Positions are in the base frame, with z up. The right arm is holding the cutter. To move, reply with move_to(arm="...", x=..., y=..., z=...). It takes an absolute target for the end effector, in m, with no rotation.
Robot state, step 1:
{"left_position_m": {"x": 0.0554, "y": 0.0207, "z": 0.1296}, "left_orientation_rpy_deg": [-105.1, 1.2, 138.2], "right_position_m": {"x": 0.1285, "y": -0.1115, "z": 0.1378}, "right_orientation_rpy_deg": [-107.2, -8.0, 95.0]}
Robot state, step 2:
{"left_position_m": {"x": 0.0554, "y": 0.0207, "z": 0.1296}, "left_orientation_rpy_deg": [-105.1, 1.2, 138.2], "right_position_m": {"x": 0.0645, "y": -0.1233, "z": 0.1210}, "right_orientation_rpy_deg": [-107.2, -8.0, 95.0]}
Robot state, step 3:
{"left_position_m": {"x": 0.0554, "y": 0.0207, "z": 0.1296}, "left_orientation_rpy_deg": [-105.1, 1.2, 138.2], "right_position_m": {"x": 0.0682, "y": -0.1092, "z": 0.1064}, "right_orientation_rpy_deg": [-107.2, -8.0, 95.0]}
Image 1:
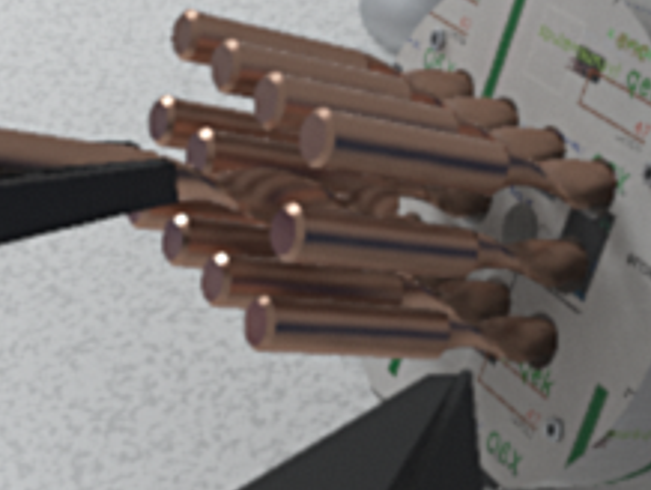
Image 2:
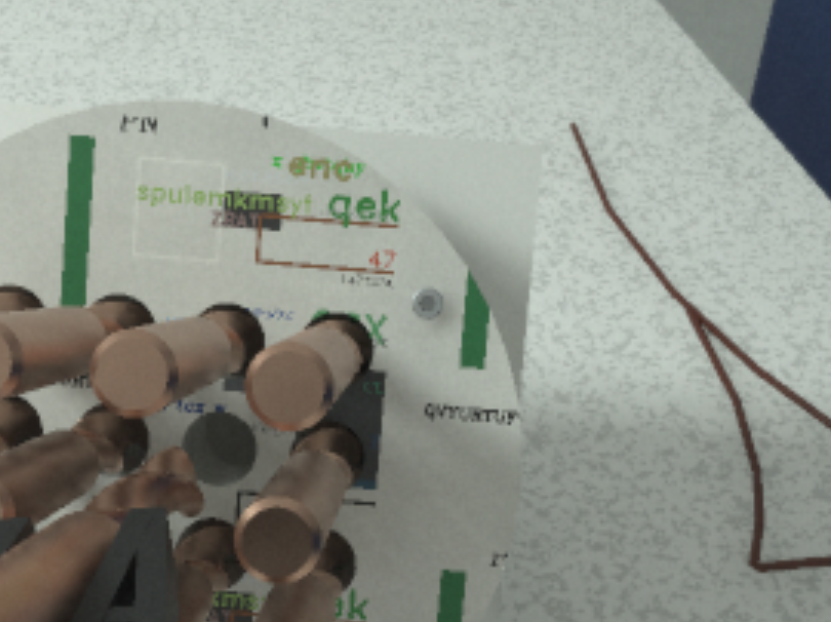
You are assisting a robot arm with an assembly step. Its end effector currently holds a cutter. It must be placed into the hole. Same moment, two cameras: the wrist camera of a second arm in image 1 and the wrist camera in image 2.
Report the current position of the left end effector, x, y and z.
{"x": 0.0554, "y": 0.0207, "z": 0.1296}
